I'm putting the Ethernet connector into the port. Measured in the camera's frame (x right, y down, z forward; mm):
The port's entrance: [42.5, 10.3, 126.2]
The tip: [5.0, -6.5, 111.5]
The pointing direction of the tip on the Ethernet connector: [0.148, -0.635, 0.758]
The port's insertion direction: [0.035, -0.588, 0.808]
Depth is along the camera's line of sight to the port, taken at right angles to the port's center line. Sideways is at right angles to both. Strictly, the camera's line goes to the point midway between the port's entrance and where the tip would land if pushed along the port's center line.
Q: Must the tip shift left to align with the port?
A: no
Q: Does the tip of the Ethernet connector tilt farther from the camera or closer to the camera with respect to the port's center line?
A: closer
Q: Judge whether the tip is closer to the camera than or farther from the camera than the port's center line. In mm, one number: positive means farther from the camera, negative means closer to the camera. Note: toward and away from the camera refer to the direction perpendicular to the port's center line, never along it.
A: -32
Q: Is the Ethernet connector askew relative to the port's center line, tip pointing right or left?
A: right
